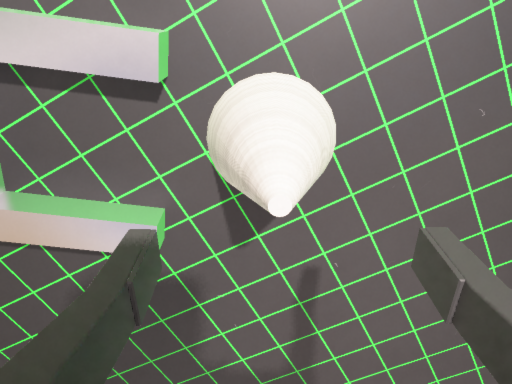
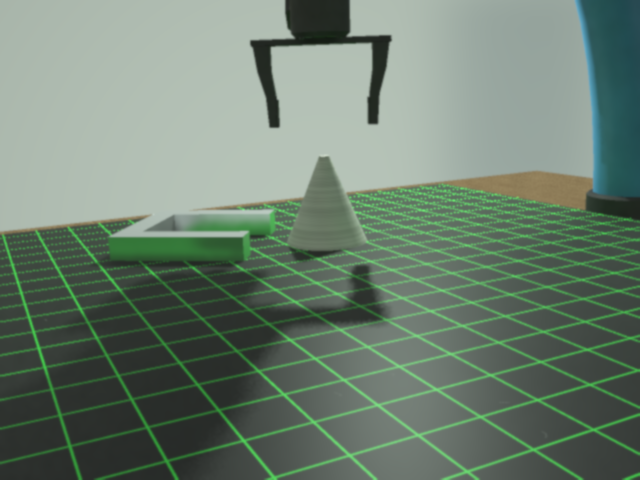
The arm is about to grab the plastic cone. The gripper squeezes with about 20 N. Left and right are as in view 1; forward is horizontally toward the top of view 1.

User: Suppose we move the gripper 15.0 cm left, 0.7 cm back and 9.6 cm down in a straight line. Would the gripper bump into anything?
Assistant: Yes
